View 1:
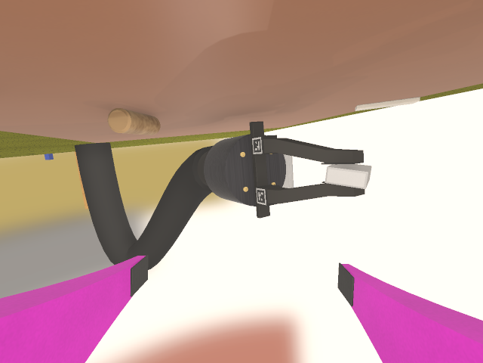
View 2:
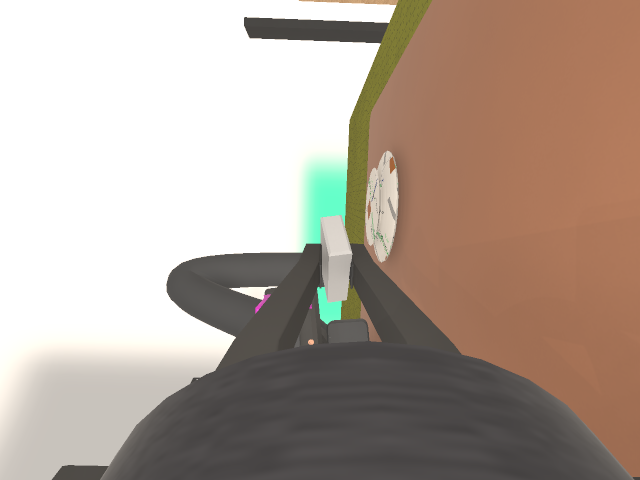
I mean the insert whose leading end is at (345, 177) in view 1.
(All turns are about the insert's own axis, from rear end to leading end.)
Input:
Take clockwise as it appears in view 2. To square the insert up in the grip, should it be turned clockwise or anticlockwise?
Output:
Clockwise

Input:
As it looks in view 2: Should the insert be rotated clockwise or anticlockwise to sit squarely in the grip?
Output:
Clockwise

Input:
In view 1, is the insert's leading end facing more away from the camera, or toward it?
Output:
Toward

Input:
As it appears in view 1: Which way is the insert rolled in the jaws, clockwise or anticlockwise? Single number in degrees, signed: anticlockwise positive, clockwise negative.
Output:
-10

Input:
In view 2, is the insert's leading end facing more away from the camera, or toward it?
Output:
Away
